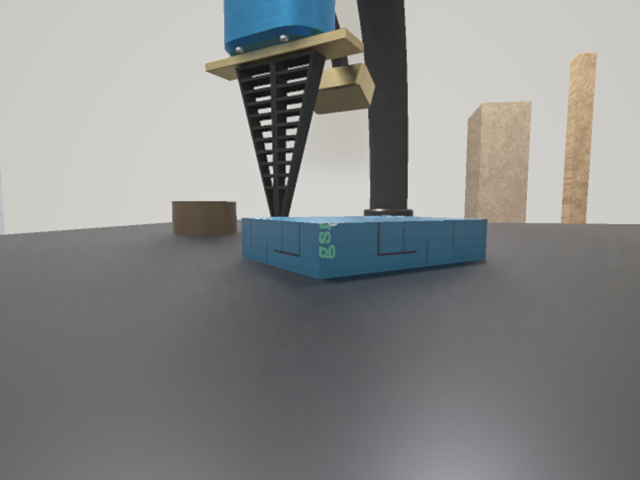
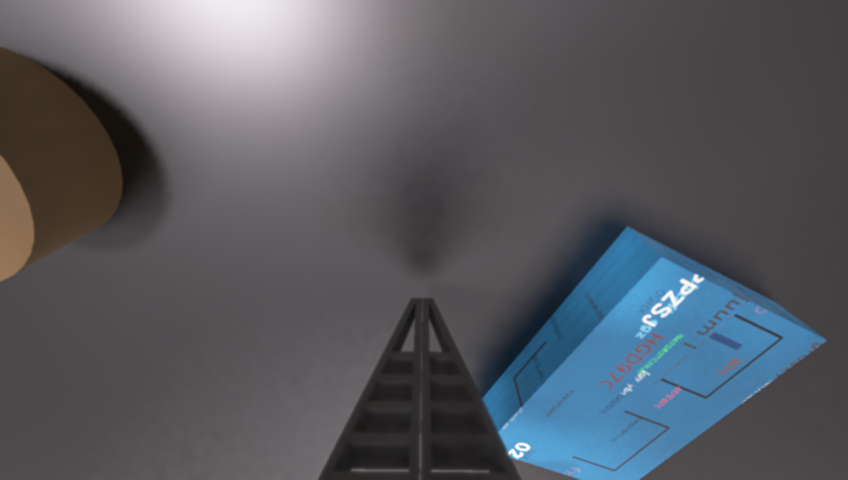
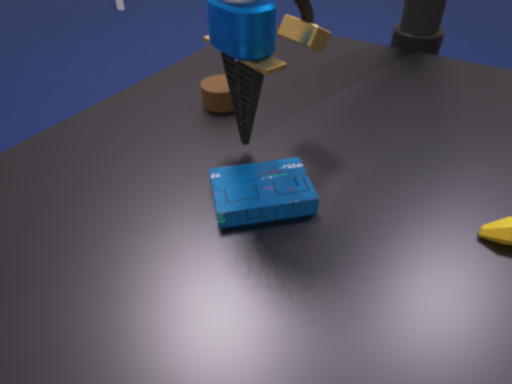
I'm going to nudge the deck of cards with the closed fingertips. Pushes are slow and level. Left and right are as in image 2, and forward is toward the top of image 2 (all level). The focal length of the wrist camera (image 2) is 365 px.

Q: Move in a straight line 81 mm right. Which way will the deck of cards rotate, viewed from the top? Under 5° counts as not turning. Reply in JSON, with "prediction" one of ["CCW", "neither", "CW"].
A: {"prediction": "CW"}

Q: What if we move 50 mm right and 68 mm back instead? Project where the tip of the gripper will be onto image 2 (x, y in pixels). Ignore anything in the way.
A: [542, 435]

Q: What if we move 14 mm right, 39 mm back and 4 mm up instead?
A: [459, 397]
